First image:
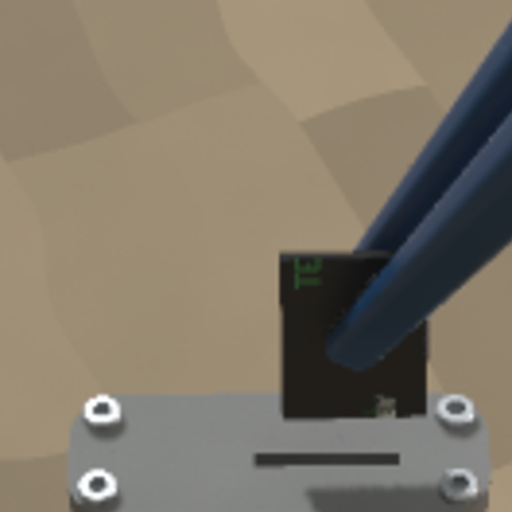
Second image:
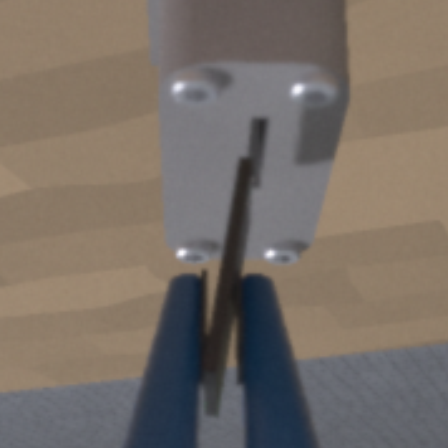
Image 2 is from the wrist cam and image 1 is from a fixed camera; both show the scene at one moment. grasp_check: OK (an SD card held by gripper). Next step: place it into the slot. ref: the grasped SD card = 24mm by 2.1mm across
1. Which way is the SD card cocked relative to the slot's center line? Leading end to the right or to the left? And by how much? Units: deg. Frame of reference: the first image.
0°
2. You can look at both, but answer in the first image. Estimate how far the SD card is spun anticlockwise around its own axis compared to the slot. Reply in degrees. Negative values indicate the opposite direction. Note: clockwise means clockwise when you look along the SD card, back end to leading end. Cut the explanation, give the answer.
+2
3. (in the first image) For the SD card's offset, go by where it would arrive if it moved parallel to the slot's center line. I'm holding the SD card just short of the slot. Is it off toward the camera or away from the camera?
It's off away from the camera.
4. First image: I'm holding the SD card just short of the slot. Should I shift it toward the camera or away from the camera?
I should shift it toward the camera.
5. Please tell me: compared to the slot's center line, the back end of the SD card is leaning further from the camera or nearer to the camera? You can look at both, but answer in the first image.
Further
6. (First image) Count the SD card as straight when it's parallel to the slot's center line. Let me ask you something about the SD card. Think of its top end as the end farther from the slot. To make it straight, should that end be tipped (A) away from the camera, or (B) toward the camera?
B
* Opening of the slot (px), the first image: (327, 459)
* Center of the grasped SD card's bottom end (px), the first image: (353, 415)
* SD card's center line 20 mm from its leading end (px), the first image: (354, 316)
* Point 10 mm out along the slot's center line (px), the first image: (327, 419)
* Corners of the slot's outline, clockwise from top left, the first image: (254, 453), (399, 453), (399, 465), (254, 466)
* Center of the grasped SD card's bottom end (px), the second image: (245, 192)
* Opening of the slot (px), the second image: (256, 155)
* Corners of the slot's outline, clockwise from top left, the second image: (251, 117), (270, 117), (260, 188), (244, 188)
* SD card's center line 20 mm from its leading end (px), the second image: (224, 316)
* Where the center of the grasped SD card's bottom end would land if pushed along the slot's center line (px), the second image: (244, 141)
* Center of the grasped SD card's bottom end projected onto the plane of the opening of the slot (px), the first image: (353, 450)
